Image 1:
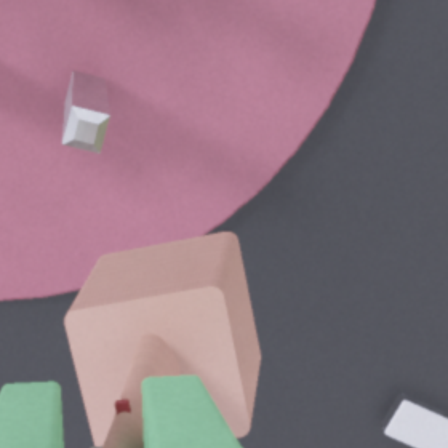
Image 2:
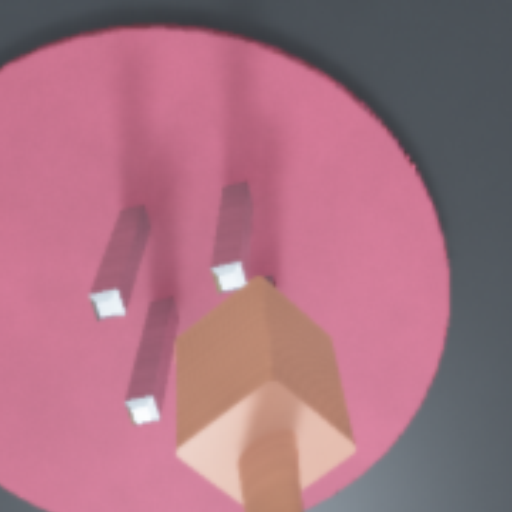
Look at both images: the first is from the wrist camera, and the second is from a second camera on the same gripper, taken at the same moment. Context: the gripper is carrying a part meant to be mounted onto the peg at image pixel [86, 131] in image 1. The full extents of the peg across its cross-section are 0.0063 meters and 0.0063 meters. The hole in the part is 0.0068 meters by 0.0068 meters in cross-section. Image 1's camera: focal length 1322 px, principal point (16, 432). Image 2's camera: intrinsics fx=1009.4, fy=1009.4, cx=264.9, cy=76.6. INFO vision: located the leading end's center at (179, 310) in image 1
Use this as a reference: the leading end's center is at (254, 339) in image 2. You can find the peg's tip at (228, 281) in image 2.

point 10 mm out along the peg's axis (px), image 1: (86, 143)
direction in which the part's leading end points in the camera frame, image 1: [0.22, -0.40, 0.89]
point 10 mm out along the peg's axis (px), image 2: (225, 306)
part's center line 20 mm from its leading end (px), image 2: (265, 435)
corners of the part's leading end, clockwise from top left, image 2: (171, 340), (258, 271), (335, 338), (249, 402)
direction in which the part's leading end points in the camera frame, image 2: [-0.09, -0.42, 0.90]
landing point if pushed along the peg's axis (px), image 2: (261, 207)
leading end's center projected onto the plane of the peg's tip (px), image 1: (157, 218)
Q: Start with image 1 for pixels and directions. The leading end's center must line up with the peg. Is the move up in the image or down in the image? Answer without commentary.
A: up
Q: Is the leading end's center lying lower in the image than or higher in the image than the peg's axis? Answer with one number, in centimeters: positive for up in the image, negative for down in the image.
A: -1.38
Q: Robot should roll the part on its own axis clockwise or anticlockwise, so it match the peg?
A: clockwise
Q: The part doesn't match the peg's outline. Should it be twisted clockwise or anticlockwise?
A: clockwise
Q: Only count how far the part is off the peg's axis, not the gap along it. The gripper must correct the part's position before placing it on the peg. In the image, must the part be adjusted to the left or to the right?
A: To the left
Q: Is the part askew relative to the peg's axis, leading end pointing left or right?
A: right
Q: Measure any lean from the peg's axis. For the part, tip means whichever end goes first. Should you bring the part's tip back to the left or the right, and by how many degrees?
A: The left, 10°
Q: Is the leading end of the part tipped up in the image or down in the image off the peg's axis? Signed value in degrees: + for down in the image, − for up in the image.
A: -1
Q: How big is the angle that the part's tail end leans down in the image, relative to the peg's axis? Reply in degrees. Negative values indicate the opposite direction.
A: 1
